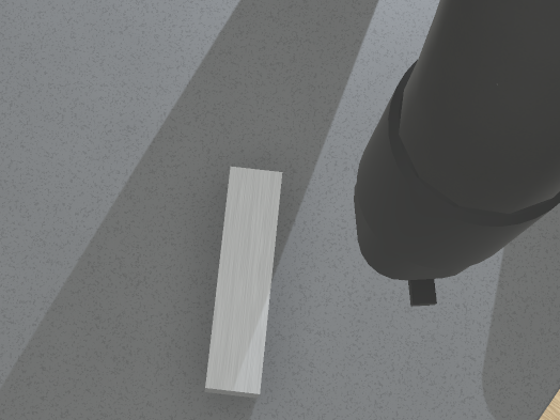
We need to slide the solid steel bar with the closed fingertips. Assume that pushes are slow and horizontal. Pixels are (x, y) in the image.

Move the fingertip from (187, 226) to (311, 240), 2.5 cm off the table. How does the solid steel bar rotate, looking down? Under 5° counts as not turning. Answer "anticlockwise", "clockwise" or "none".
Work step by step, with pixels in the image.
In the image, it goes mostly right.
The center of mass is at (243, 281).
The push's line passes above the center of mass.
Pushing right, above the center of mass, turns it clockwise.
Answer: clockwise
